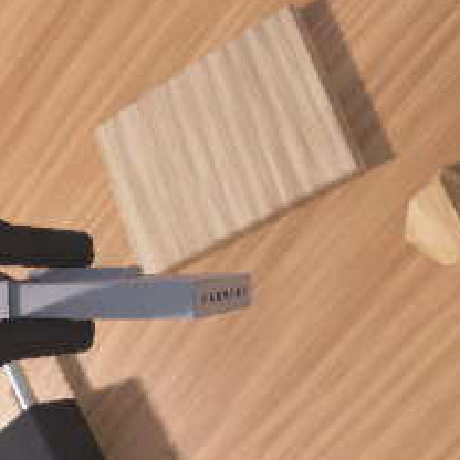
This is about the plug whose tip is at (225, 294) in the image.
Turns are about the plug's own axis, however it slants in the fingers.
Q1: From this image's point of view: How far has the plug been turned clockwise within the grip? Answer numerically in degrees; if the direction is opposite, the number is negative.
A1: -4.0
